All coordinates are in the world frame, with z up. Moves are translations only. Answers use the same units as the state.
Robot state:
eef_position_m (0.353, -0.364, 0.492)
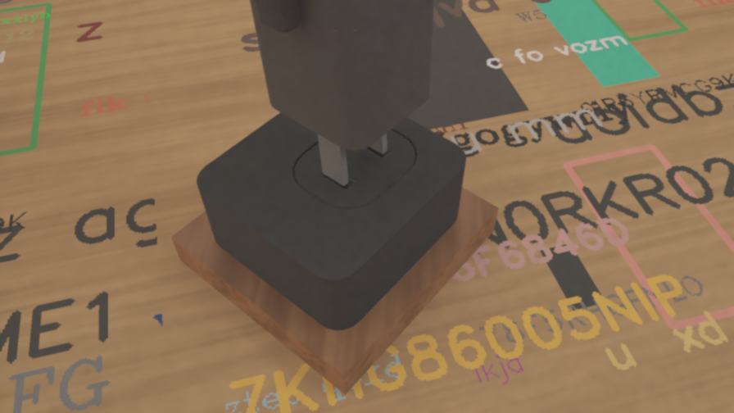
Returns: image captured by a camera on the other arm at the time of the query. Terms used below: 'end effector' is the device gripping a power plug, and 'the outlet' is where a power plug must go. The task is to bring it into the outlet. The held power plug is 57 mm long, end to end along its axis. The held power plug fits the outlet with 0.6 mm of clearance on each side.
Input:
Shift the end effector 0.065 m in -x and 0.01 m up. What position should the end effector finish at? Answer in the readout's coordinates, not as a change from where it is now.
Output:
(0.288, -0.364, 0.502)
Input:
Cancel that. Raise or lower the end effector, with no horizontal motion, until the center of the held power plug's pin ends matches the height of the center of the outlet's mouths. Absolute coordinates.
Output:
(0.353, -0.364, 0.490)
